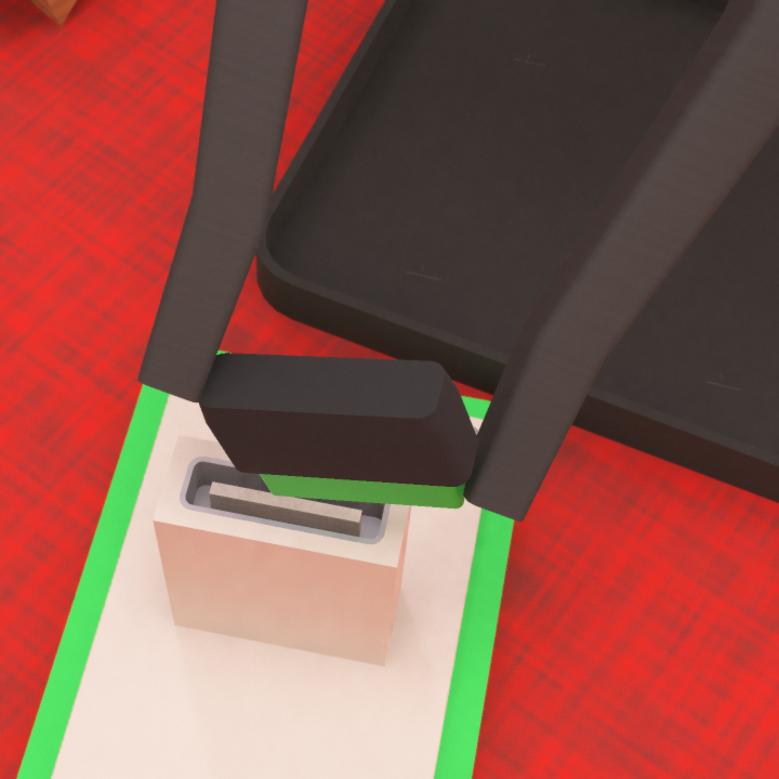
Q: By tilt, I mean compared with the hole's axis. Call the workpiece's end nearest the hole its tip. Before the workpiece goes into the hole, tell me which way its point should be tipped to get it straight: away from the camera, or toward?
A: Away
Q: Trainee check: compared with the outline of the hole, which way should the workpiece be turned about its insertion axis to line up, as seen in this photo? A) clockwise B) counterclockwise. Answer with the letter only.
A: B
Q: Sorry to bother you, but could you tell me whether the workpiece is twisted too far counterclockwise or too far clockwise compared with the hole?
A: Clockwise
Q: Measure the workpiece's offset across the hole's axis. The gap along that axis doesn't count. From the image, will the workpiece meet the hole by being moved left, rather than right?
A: Yes
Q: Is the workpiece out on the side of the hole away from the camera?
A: No
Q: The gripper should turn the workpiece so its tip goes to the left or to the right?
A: So the tip goes to the left.
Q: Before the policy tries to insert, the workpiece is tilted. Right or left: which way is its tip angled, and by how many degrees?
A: Right, 17 degrees
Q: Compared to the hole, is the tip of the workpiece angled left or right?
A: Right.
